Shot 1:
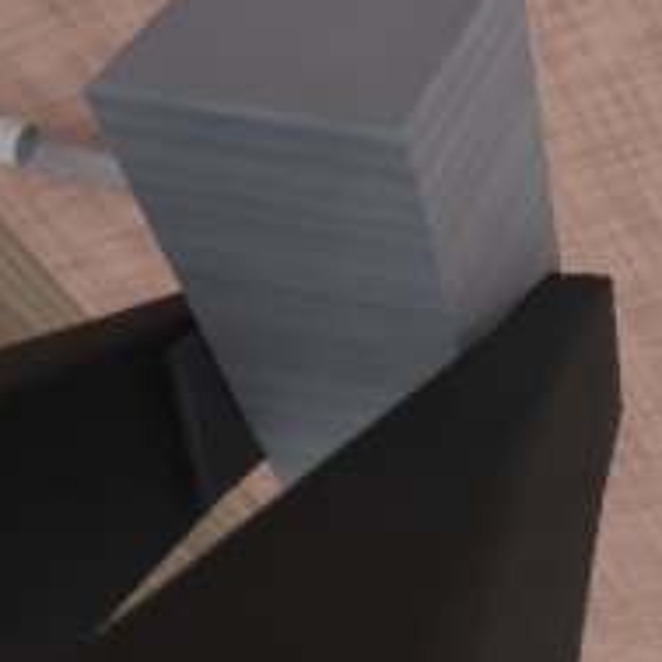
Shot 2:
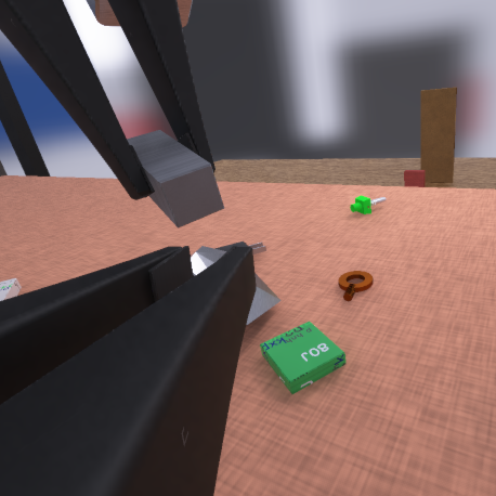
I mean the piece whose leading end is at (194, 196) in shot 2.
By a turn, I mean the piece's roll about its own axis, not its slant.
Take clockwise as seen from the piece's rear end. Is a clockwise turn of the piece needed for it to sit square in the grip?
no
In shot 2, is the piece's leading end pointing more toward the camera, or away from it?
toward
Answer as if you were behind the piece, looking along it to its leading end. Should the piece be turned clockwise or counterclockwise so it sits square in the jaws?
counterclockwise
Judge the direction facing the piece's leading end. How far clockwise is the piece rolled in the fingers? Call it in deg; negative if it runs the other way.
-6
